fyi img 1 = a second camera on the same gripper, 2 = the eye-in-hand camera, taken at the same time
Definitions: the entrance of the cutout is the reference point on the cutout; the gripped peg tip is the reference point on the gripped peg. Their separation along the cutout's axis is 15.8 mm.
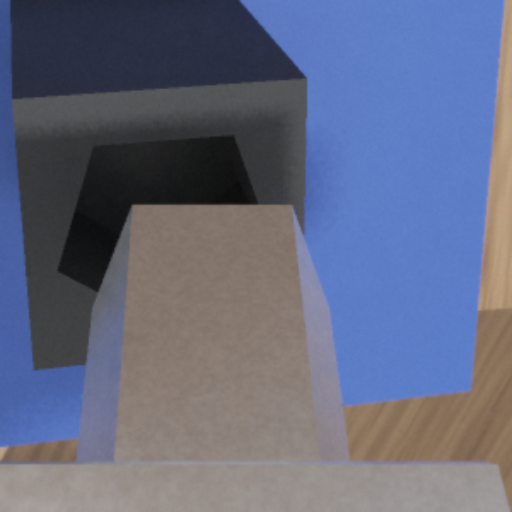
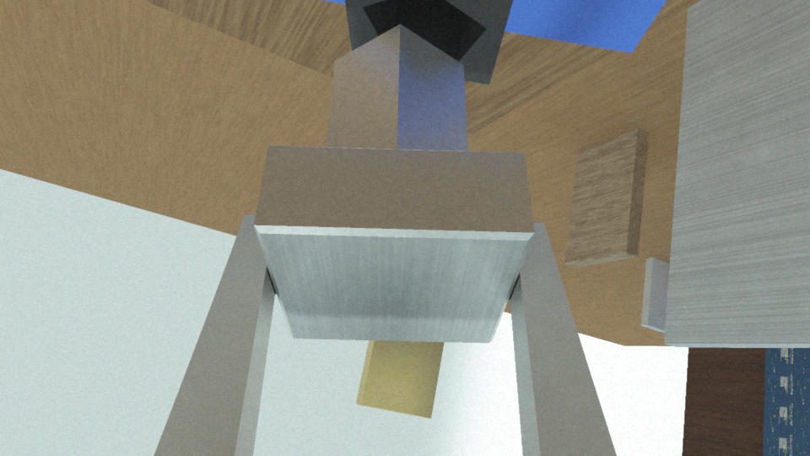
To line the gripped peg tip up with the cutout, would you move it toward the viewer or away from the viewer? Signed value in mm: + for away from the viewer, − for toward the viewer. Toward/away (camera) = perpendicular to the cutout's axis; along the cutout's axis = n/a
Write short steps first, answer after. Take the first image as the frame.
The first image: tip at [211, 281], cutout at [166, 228]
The second image: tip at [398, 78], cutout at [423, 30]
Let g be the gap along the axis, d the offset away from the first image's camera, and s the offset to the right in the first image
s ≈ 3.4 mm
In the first image it looks 8.6 mm out along the axis: 0.46 g + 0.89 d - 0.02 s = 8.6
In the second image it looks 13.0 mm out along the axis: 0.83 g - 0.52 d + 0.2 s = 13.0
Solving: g = 15.8 mm, d = 1.6 mm
=> -1.6
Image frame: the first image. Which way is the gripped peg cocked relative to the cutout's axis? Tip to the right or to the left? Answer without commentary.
right
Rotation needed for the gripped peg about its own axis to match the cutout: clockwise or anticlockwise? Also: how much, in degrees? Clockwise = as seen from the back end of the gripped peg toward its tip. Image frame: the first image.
clockwise, 1 deg
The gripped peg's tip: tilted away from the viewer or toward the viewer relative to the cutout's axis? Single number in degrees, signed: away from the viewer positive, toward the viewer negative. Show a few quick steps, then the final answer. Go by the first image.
Tip at [211, 281]
30 mm back along its center line: [214, 479]
If it were straight, that would be at [262, 417]
The difference has a component of 51.8 px away from the viewer
At about 7.41 px/mm, that's 51.8 / 7.41 = 7.0 mm
Its back end leans asin(7.0 / 30) = 13° that way, so its tip points toward the viewer
=> -13
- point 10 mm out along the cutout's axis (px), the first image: [177, 260]
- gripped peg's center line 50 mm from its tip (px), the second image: [394, 242]
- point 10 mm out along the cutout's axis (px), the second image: [416, 62]
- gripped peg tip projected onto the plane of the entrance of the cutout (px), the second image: [410, 26]
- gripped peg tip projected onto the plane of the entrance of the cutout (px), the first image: [191, 229]
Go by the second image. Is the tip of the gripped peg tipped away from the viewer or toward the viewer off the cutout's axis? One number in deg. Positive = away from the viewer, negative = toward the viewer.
+18
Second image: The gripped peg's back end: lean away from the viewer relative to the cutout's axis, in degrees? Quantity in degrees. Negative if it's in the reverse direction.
-18
